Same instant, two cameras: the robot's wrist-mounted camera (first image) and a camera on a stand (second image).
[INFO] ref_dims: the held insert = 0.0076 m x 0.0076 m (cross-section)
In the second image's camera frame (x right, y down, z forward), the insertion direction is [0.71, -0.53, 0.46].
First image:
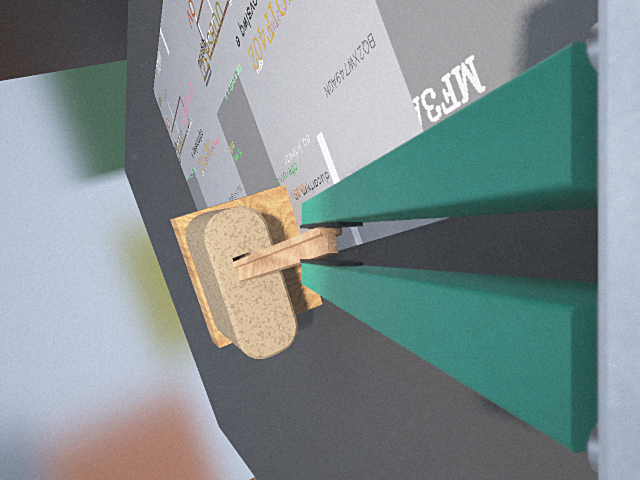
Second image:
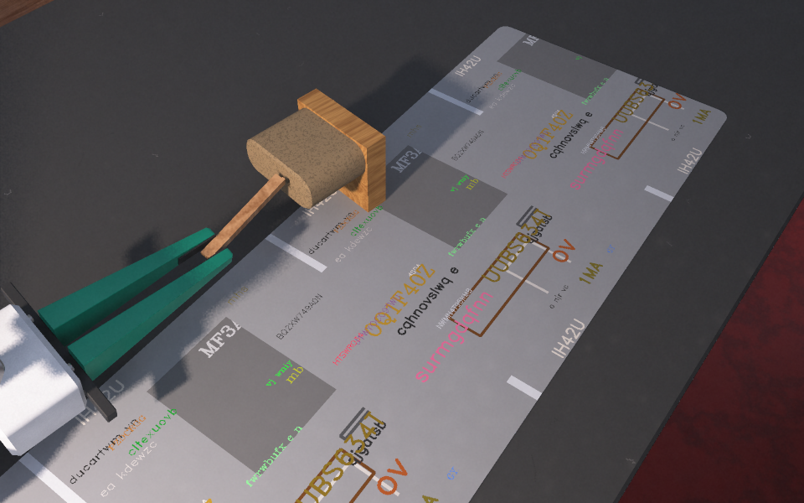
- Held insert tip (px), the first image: [242, 271]
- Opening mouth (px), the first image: [244, 264]
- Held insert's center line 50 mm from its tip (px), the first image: [300, 251]
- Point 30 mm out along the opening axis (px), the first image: [267, 269]
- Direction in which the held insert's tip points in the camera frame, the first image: [-0.51, 0.18, 0.84]
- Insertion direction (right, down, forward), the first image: [-0.42, -0.03, 0.91]
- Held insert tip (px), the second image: [280, 177]
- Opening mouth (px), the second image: [286, 180]
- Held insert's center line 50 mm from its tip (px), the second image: [227, 233]
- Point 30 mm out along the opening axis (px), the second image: [248, 204]
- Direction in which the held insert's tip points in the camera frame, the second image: [0.58, -0.71, 0.39]
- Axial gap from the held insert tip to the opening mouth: 2.4 mm
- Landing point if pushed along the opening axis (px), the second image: [283, 176]
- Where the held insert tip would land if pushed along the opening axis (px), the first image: [240, 271]

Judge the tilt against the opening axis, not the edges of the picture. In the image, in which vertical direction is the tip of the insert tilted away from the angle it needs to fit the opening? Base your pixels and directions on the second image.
Up

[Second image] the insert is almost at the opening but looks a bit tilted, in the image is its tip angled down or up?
its tip is angled up.

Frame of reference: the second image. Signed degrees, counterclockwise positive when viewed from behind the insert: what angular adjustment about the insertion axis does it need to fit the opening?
+19

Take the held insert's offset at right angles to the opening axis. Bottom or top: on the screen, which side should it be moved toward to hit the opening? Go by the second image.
bottom

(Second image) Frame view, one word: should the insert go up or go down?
down

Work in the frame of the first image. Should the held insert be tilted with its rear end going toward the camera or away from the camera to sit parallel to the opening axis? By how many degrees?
Toward, 3°
